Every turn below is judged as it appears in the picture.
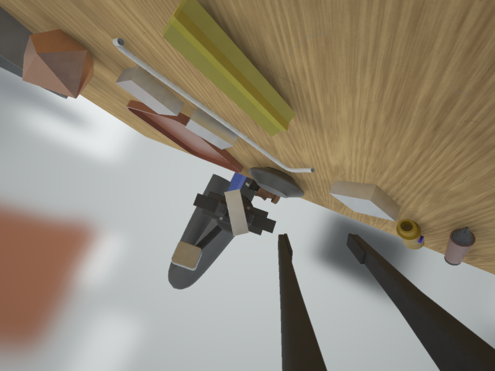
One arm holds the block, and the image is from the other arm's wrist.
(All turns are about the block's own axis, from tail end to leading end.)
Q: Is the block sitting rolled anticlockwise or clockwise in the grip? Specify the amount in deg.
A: Anticlockwise, 32°
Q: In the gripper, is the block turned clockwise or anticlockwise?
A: Anticlockwise
